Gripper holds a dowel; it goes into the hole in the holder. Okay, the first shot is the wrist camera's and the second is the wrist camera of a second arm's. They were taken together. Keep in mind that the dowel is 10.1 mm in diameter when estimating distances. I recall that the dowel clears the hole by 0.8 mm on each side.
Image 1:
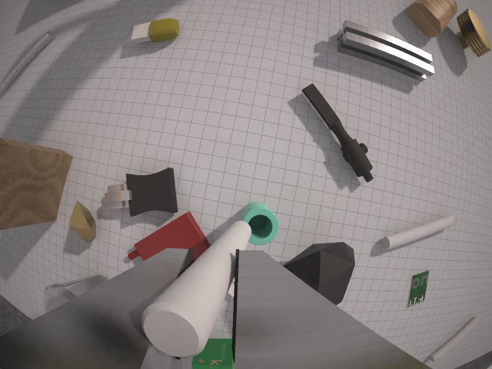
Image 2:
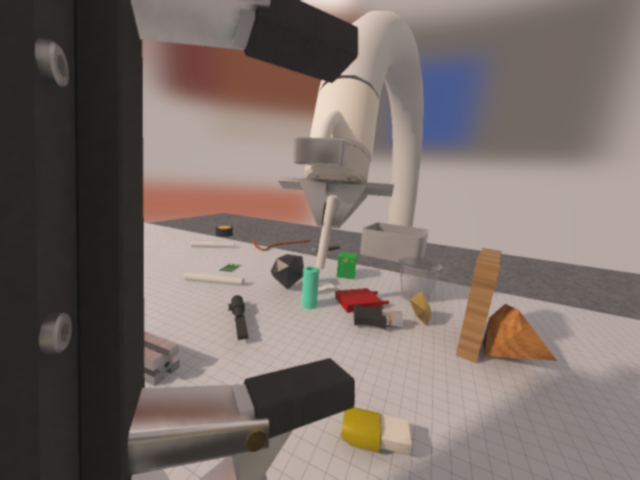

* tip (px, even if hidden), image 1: [240, 231]
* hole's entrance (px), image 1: [260, 227]
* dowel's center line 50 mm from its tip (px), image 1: [216, 268]
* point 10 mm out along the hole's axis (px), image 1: [261, 231]
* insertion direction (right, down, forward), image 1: [0.00, 0.01, 1.00]
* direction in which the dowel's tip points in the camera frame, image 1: [0.11, 0.01, 0.99]
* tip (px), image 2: [319, 267]
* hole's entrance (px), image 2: [311, 268]
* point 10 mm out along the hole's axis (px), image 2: [312, 260]
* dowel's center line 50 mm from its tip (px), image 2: [327, 224]
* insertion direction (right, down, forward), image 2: [-0.06, 0.97, 0.24]
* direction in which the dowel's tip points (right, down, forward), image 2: [-0.17, 0.95, 0.26]
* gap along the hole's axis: 1.9 mm
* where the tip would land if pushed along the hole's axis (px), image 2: [319, 269]
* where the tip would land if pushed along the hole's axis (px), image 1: [240, 230]

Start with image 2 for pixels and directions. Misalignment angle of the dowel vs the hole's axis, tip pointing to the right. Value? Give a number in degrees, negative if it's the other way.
-6

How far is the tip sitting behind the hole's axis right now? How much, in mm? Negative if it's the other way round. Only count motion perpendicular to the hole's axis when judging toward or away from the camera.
-0.5

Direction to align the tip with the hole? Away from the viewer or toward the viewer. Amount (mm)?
away, 0.5 mm

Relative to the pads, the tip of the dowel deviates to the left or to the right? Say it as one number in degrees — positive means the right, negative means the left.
-6

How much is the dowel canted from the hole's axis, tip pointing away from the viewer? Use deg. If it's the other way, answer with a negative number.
1
